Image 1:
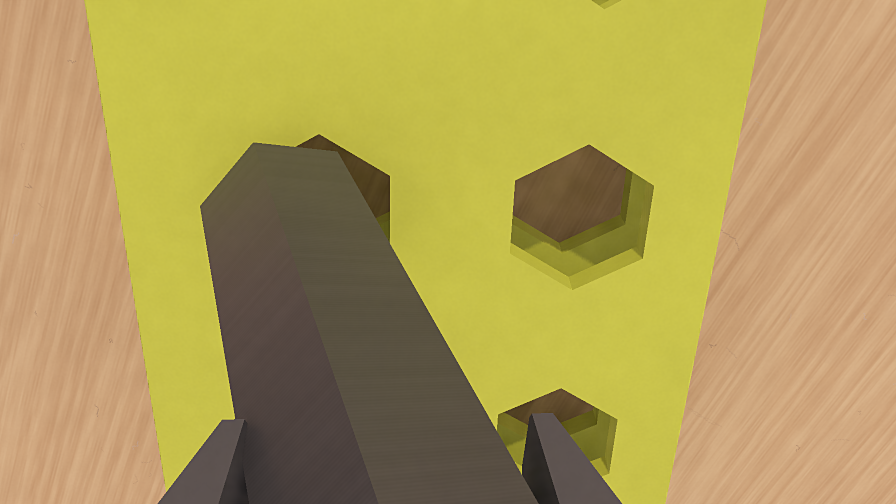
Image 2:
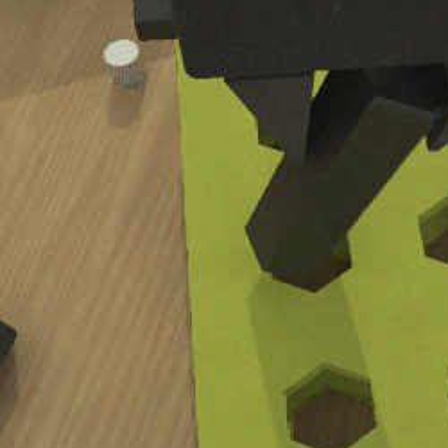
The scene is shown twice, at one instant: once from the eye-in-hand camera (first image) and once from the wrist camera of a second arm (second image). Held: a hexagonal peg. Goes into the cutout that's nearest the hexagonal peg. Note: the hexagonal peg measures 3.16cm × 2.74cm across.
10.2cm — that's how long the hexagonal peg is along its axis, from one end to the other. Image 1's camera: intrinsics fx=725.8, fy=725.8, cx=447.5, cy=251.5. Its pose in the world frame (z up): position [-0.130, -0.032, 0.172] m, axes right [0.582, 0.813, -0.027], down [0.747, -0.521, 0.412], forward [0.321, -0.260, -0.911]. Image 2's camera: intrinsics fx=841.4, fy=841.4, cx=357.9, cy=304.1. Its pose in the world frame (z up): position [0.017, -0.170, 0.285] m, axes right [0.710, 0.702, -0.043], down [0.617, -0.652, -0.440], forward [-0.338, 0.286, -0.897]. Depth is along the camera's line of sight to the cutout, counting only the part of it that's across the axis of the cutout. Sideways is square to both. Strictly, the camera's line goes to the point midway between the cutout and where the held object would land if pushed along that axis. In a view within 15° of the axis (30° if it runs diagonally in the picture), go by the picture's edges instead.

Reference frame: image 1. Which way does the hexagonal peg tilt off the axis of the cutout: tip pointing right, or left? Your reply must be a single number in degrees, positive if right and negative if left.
-23
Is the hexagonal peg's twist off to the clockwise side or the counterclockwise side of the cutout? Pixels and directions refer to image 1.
counterclockwise
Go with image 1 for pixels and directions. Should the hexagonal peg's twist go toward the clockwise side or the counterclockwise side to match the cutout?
clockwise
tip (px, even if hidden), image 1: x=284, y=209
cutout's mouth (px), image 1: x=322, y=210
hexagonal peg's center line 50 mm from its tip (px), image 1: x=343, y=371
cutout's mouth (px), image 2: x=309, y=252
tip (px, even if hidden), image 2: x=288, y=241
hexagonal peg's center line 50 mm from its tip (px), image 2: x=336, y=168
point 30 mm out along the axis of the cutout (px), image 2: x=300, y=204
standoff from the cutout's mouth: 5.8 mm
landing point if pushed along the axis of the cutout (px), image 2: x=290, y=249
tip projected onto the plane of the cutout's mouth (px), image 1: x=290, y=199
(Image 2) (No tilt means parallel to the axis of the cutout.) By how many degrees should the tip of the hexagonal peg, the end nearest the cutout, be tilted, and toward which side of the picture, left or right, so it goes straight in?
21° to the right
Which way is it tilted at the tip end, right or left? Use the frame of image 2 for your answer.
left
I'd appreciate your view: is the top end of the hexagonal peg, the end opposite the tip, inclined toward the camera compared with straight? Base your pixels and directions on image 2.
Yes
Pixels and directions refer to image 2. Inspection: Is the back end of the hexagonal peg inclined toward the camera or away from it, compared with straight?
The back end is inclined 9° toward the camera.
